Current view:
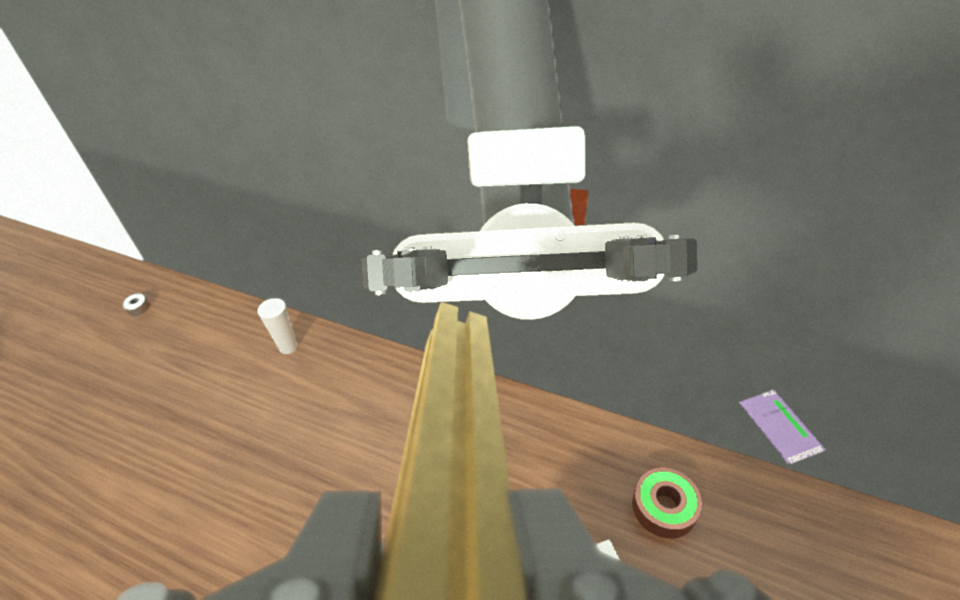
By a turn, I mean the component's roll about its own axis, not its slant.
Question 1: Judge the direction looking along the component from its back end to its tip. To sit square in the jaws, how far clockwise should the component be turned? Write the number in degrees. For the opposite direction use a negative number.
-18
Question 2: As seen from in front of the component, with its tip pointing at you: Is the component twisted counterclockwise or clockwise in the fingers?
counterclockwise
